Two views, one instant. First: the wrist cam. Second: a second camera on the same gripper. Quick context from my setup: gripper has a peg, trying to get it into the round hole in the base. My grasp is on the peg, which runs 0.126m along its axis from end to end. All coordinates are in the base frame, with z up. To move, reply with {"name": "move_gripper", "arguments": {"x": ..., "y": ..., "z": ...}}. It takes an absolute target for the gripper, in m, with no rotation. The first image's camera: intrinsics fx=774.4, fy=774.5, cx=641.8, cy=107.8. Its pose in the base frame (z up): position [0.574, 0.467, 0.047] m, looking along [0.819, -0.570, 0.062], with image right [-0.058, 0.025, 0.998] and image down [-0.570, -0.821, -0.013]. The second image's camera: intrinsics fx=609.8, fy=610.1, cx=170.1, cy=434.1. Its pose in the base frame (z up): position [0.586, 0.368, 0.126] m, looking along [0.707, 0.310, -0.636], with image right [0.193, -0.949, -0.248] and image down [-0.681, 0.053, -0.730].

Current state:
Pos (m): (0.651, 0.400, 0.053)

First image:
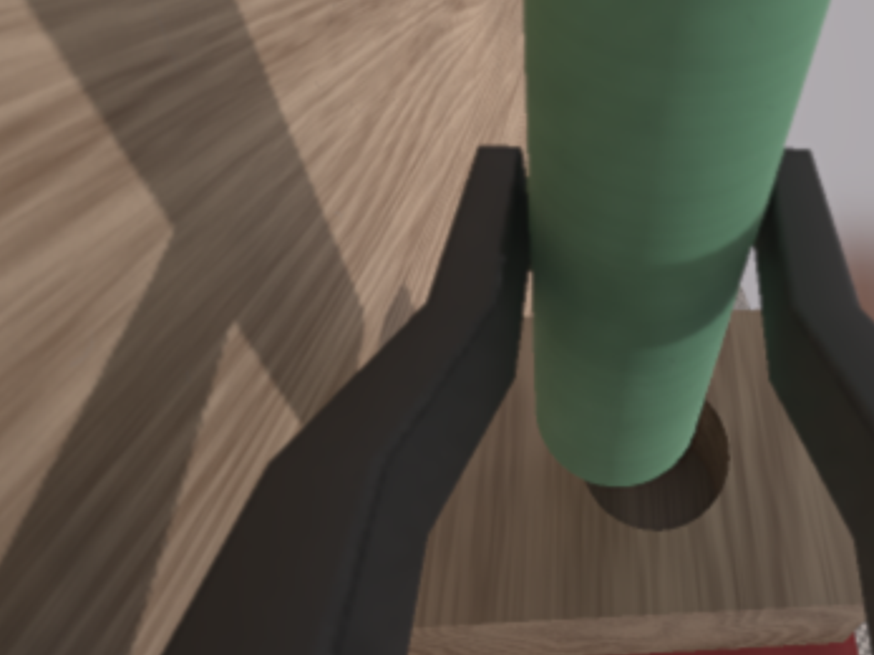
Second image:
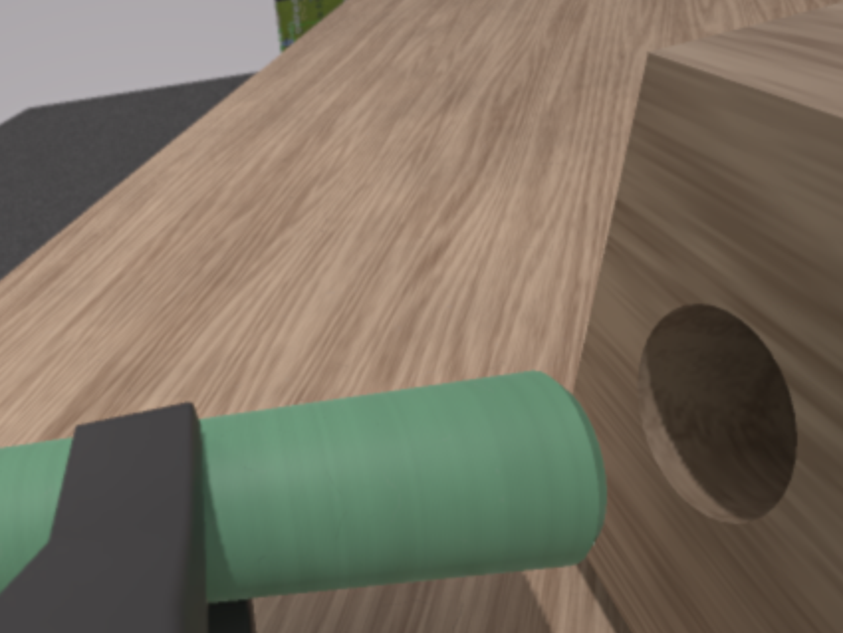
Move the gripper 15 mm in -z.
{"name": "move_gripper", "arguments": {"x": 0.651, "y": 0.400, "z": 0.038}}
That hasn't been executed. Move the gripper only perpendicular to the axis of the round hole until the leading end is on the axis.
{"name": "move_gripper", "arguments": {"x": 0.649, "y": 0.400, "z": 0.061}}
